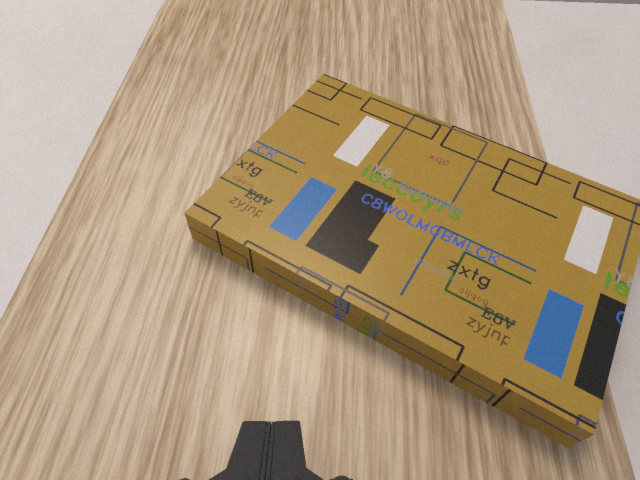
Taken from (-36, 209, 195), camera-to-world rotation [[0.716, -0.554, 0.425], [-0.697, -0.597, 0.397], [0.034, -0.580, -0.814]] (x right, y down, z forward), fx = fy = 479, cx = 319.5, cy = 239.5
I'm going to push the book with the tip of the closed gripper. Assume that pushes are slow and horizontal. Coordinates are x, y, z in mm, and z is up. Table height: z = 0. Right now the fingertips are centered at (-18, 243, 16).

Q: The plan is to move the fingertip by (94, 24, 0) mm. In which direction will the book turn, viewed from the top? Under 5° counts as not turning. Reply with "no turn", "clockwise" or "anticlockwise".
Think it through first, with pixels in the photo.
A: The push goes from (271, 450) to (395, 255).
In the photo, it goes mostly up.
The center of mass is at (420, 221). Projected to the push's height, it's at (422, 214).
The push's line passes through the center of mass.
Pushing up, through the center of mass, slides it with almost no turn.
Answer: no turn
